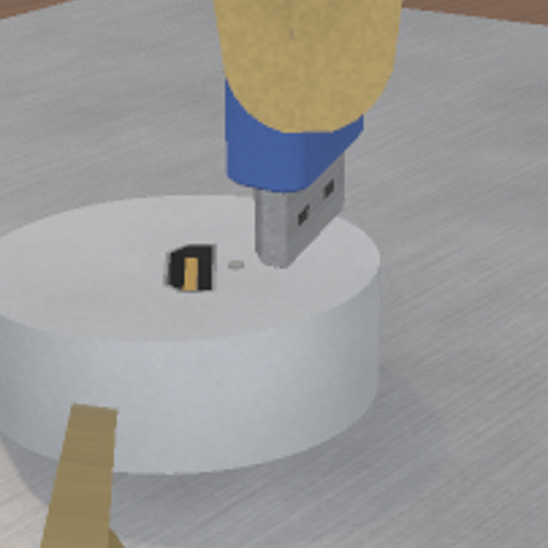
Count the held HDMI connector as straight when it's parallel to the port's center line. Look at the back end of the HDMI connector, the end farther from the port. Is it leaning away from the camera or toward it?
Toward it
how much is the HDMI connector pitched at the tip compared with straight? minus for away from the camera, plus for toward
-8°
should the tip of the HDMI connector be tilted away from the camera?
no
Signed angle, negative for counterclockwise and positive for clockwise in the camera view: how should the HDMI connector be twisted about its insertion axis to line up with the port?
-27°
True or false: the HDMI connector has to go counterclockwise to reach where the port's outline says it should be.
True.
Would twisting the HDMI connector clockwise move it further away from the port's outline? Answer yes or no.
Yes
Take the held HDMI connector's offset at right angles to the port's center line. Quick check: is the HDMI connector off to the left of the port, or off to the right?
It's off to the right.
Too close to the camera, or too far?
Too close.
